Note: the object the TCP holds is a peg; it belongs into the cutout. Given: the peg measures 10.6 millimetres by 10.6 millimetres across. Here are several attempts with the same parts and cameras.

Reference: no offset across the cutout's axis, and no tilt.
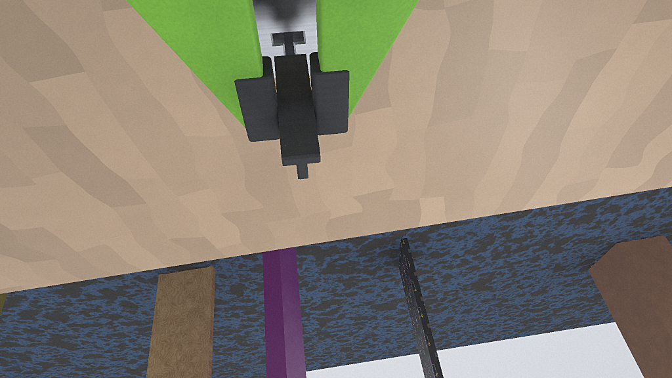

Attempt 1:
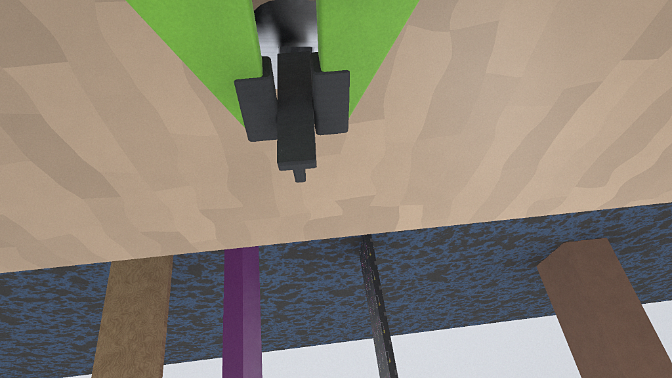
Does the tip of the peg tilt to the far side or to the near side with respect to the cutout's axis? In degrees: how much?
Near side, 1 deg
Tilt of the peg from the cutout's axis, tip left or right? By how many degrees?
Right, 3 deg
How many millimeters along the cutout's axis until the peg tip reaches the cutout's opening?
3 mm

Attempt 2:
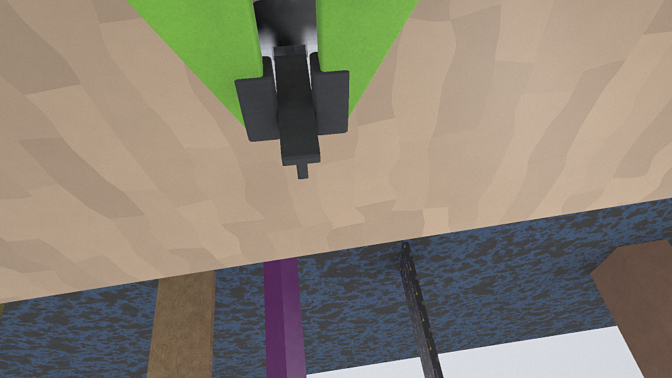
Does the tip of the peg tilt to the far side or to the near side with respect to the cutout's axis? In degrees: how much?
0 deg
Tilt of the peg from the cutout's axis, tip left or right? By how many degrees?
0 deg
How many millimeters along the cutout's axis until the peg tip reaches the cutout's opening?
3 mm

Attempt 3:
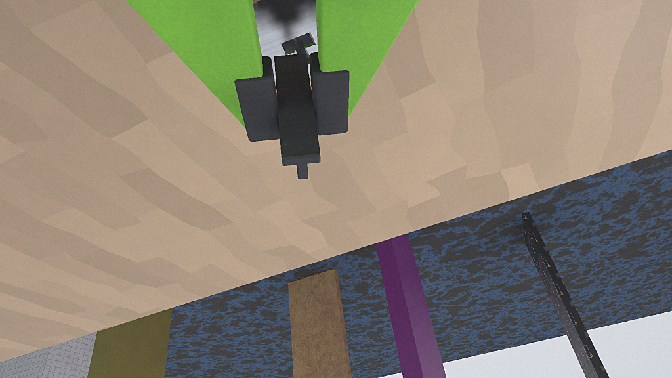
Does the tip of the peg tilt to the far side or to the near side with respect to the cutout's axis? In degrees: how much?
Near side, 2 deg
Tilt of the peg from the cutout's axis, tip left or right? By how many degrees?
0 deg
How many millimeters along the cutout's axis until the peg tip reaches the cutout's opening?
11 mm

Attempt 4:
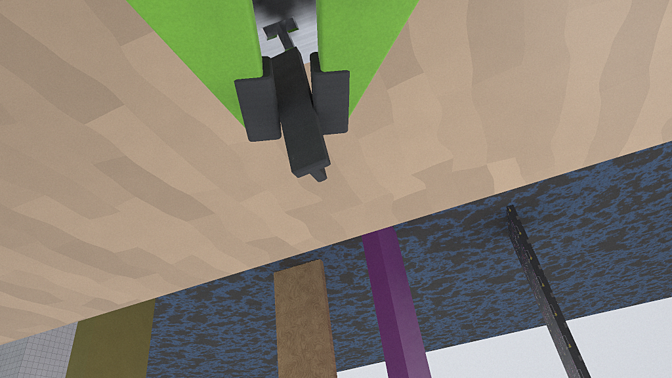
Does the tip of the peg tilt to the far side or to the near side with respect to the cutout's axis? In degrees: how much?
Near side, 7 deg
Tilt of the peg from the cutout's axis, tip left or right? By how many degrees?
Left, 6 deg
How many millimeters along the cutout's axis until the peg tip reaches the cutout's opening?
11 mm

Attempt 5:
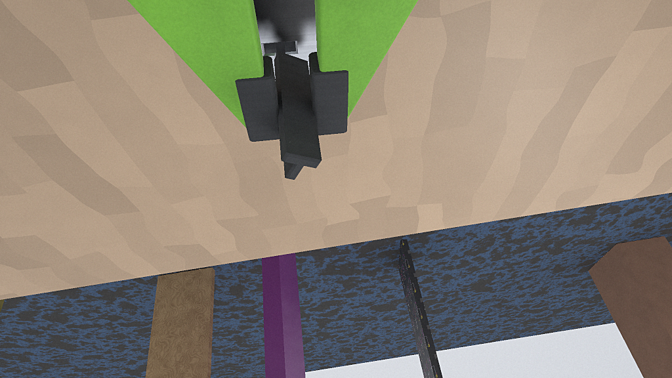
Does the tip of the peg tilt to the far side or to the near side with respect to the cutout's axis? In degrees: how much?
0 deg
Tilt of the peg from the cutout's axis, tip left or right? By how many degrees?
0 deg
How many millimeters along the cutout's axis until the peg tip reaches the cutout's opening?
6 mm

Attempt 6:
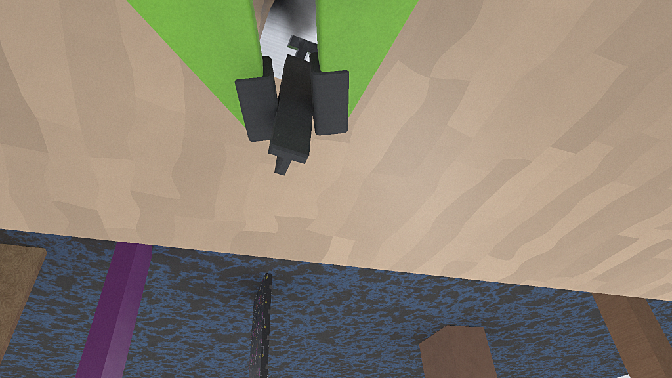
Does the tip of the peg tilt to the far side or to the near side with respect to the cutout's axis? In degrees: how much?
Far side, 2 deg
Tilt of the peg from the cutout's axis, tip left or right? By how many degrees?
Right, 5 deg
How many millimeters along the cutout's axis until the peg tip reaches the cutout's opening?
11 mm

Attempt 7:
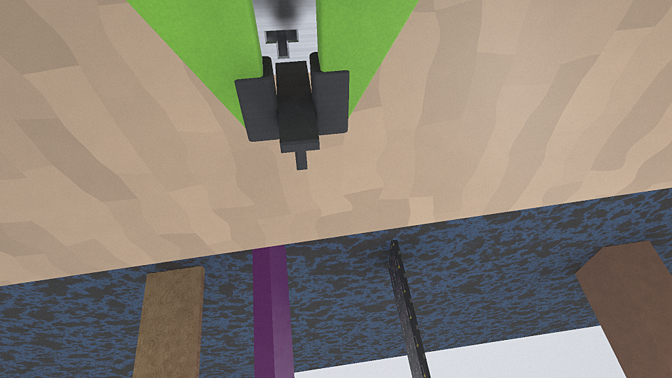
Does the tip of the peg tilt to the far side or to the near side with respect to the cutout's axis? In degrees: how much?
Far side, 10 deg
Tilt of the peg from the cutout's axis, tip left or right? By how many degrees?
0 deg
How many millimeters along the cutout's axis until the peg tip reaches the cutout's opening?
14 mm
